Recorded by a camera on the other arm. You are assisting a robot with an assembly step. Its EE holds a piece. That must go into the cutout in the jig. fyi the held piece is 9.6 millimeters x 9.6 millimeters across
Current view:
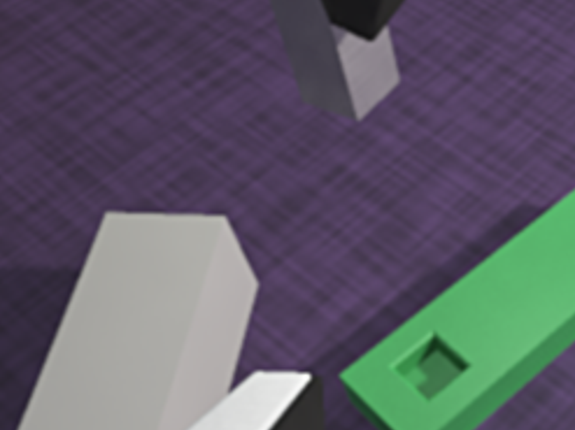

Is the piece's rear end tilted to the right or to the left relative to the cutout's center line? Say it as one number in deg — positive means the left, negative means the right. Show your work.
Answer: Tip at (352, 94)
10 mm back along its center line: (335, 33)
If it were straight, that would be at (337, 39)
The difference has a component of 0.8 px to the left
At about 7.71 px/mm, that's 0.8 / 7.71 = 0.1 mm
Its rear end leans asin(0.1 / 10) = 1° that way, so its tip points to the right
Answer: 1
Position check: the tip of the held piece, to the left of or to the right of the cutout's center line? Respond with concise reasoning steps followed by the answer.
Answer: Tip at (352, 94), cutout at (430, 365)
Gap along the axis ≈ 76.2 mm
Pushed straight in, it lands at (424, 364)
Its miss has a component of 5.0 px to the left
Scale that way ≈ 4.94 px/mm
Offset = 5.0 / 4.94 = 1.0 mm
Answer: Left
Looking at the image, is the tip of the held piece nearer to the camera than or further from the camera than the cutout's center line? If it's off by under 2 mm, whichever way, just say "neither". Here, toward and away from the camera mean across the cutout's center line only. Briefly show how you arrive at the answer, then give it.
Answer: Tip at (352, 94), cutout at (430, 365)
Gap along the axis ≈ 76.2 mm
Pushed straight in, it lands at (424, 364)
Its miss has a component of 2.9 px further from the camera
Scale that way ≈ 4.17 px/mm
Offset = 2.9 / 4.17 = 0.7 mm
Answer: neither
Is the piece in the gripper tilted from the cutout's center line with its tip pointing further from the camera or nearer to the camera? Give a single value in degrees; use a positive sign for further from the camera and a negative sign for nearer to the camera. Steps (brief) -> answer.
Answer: Tip at (352, 94)
10 mm back along its center line: (335, 33)
If it were straight, that would be at (337, 39)
The difference has a component of 6.6 px further from the camera
At about 5.06 px/mm, that's 6.6 / 5.06 = 1.3 mm
Its rear end leans asin(1.3 / 10) = 7° that way, so its tip points nearer to the camera
Answer: -7
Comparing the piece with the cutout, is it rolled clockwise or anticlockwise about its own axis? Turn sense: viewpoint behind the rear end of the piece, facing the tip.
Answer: Anticlockwise
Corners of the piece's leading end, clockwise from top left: (309, 104), (347, 70), (395, 85), (358, 120)
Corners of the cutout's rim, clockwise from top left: (392, 366), (433, 333), (468, 365), (427, 399)
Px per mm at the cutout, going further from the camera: 4.2
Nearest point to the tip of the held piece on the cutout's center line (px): (360, 96)
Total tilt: 7°
